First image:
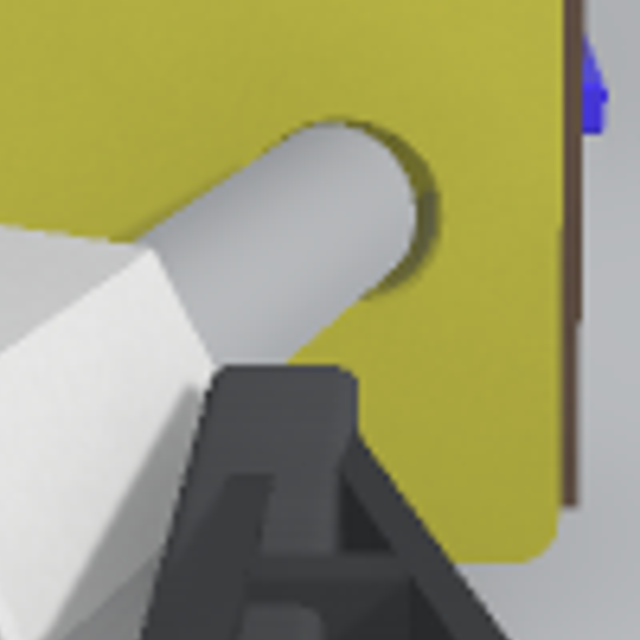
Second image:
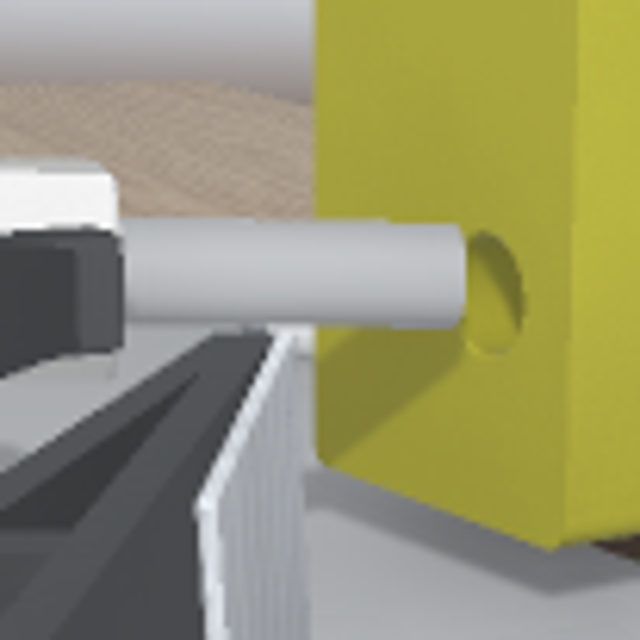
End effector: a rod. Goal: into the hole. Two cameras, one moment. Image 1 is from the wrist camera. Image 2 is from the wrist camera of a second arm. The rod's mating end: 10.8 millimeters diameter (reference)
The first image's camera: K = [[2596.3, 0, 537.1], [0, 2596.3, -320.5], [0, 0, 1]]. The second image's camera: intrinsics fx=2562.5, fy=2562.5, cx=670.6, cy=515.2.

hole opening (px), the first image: [340, 216]
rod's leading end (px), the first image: [337, 205]
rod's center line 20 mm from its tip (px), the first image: [194, 314]
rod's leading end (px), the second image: [452, 276]
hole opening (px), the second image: [485, 295]
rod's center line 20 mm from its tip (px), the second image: [261, 273]
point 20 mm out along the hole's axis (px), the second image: [323, 312]
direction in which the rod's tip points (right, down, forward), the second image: [0.94, -0.02, 0.34]
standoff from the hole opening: 4 mm
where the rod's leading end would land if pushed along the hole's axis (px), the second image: [486, 272]
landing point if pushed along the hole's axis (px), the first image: [342, 181]

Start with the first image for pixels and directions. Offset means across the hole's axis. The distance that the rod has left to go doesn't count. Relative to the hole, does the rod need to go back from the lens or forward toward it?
Back from the lens, 2 mm.

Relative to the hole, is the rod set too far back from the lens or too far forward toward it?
Too far forward toward the lens, 2 mm.

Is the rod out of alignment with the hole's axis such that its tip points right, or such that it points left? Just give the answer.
right

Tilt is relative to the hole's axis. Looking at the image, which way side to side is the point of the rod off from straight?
Right

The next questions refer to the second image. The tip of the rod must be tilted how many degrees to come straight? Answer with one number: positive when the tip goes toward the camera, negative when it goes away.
-19.1°

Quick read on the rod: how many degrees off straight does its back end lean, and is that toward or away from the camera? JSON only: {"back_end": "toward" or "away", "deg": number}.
{"back_end": "away", "deg": 19.1}

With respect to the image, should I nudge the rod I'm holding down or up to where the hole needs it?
down

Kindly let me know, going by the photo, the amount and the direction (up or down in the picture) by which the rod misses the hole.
Up, 2 mm
